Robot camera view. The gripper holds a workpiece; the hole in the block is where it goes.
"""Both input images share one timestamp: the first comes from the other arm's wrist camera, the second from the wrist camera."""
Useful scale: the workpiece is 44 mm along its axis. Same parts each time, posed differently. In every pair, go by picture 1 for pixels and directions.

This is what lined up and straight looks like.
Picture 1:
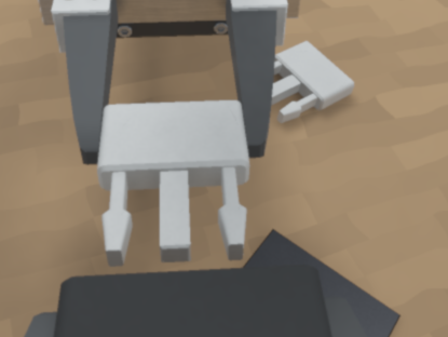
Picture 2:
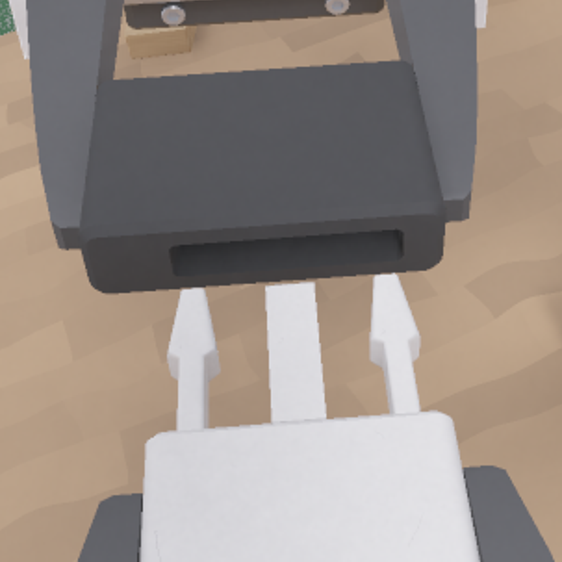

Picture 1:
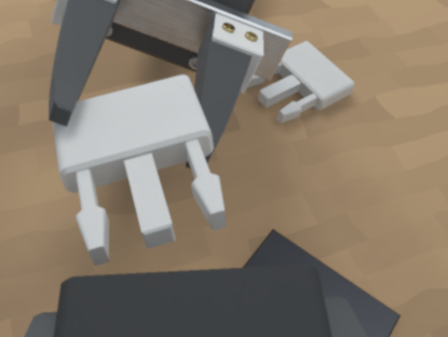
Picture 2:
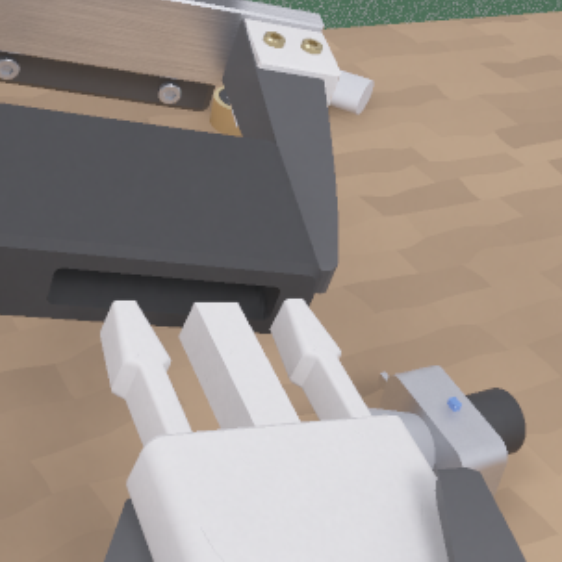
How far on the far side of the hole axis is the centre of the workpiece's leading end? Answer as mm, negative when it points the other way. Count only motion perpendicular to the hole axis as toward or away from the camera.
-5

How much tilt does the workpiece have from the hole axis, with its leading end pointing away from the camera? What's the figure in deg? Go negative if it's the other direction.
-1

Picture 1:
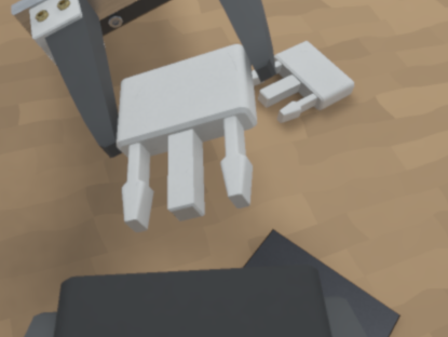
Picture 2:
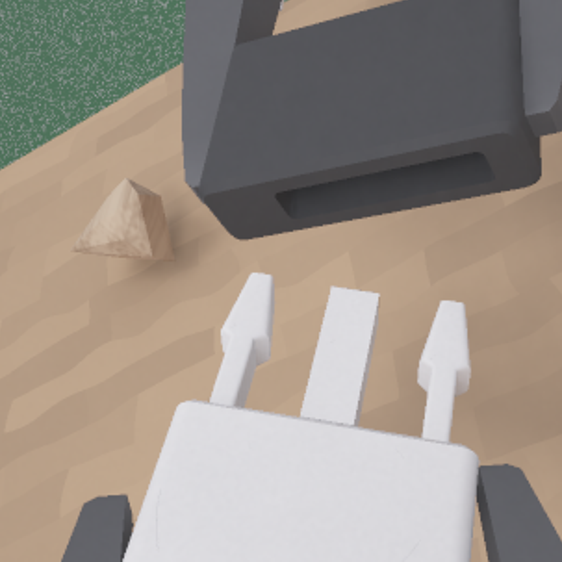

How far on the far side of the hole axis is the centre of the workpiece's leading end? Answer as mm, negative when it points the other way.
1

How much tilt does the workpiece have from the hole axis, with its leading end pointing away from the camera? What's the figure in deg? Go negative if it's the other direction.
8
